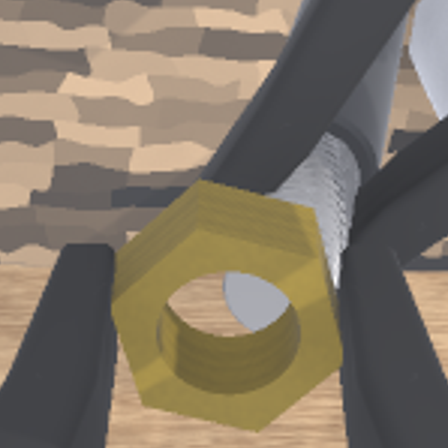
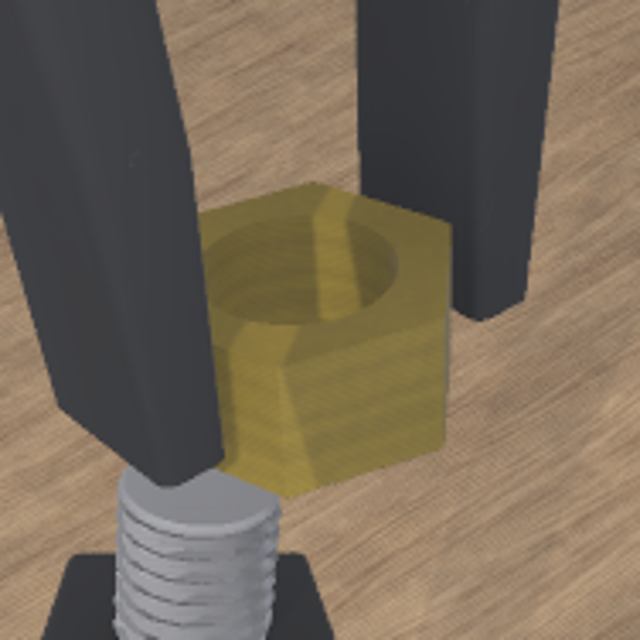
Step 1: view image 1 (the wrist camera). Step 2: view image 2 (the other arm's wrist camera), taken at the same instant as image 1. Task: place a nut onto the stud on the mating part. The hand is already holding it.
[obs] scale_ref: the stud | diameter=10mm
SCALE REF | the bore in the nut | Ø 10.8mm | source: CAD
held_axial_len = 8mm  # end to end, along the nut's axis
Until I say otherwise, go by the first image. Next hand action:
Swing the nut's tail end 8.9° left, pivoting on its leading end. Move the nut 4.2 mm right and 4.3 mm to the far side. Then slide it straight on.
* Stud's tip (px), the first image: (278, 292)
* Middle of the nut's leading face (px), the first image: (229, 278)
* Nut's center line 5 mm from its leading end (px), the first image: (228, 310)
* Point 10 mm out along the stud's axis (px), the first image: (261, 354)
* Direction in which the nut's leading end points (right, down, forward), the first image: [-0.01, -0.47, 0.88]
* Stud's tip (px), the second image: (200, 482)
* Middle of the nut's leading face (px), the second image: (304, 398)
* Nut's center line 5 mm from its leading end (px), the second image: (300, 323)
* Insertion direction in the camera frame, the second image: [-0.06, 0.82, 0.57]
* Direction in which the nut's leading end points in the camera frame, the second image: [0.07, 0.77, 0.64]
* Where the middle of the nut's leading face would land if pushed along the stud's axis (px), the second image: (294, 507)
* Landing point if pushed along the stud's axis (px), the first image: (243, 236)

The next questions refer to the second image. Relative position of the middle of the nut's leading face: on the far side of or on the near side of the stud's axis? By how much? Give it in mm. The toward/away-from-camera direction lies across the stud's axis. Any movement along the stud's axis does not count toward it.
1.9 mm to the near side

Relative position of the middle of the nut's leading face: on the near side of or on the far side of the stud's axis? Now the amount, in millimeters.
1.9 mm to the near side
